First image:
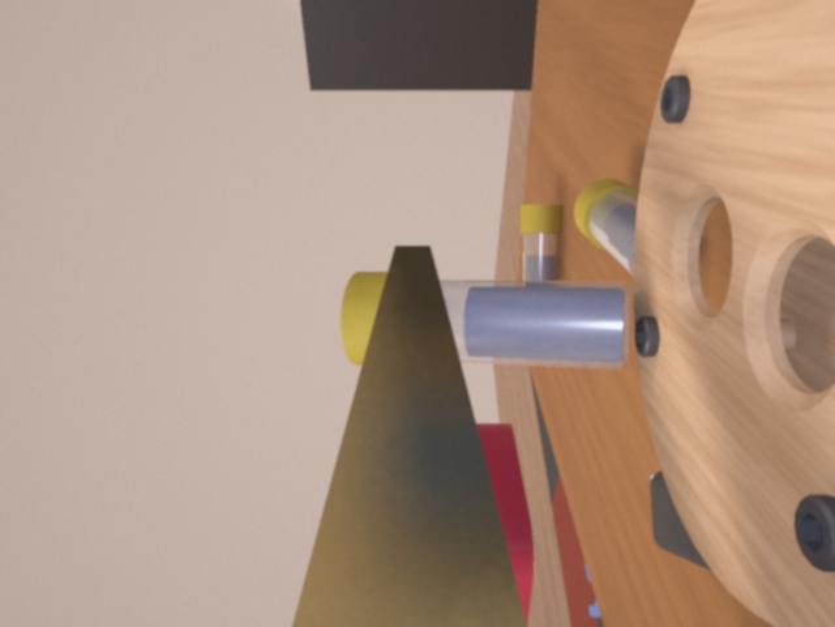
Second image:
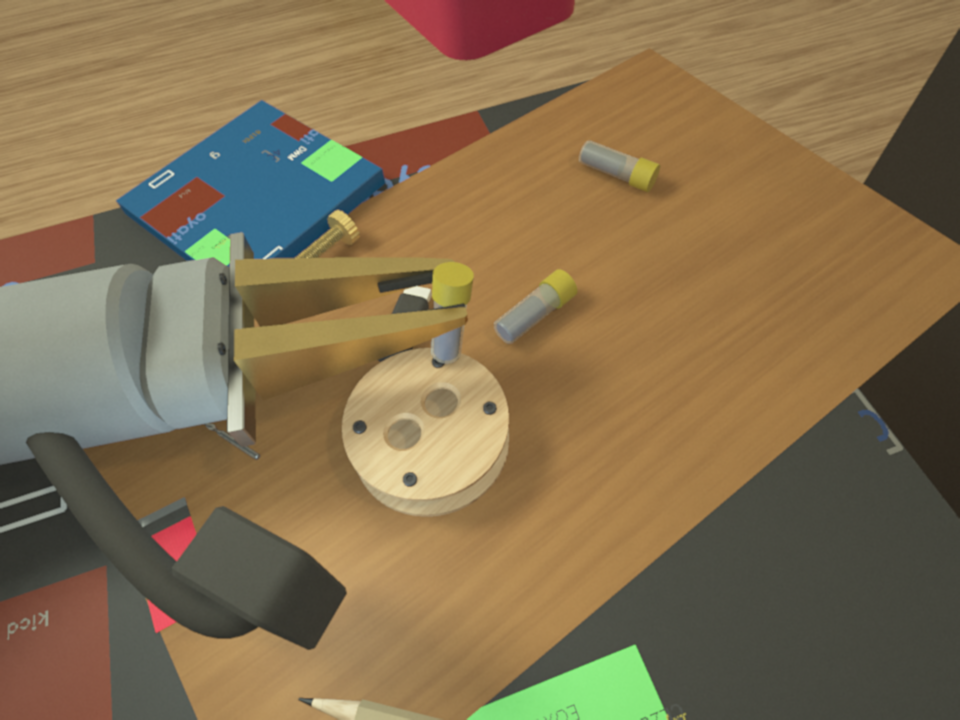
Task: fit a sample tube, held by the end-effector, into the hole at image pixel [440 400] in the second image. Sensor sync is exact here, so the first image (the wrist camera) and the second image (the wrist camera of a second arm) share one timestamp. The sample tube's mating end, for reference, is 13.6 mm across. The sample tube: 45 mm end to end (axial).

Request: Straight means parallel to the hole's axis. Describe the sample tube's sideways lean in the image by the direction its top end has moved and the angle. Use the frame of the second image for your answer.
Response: Right, 12°
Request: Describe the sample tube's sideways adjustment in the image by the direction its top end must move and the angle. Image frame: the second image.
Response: Left, 12°
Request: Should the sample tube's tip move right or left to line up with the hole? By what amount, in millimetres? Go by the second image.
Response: left, 6.1 mm
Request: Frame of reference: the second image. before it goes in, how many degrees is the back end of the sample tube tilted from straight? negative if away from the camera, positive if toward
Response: -13°
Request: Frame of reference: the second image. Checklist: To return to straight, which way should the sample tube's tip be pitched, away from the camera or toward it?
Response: The tip should be pitched 13° away from the camera.
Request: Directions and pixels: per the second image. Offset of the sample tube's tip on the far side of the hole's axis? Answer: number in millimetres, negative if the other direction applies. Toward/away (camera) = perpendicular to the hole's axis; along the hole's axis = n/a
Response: 21.7
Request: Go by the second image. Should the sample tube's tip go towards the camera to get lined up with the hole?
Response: yes
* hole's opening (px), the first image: [698, 258]
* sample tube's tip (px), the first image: [629, 325]
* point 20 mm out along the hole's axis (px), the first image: [535, 258]
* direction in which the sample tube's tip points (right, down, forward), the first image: [0.96, 0.02, -0.29]
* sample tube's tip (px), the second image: [445, 353]
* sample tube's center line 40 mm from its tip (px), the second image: [452, 283]
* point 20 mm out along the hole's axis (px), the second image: [435, 377]
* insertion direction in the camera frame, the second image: [0.05, 0.52, 0.85]
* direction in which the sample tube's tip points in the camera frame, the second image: [-0.11, 0.71, 0.69]
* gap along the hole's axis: 1.9 mm
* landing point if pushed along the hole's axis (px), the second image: [446, 356]
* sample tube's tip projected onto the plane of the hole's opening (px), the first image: [642, 325]
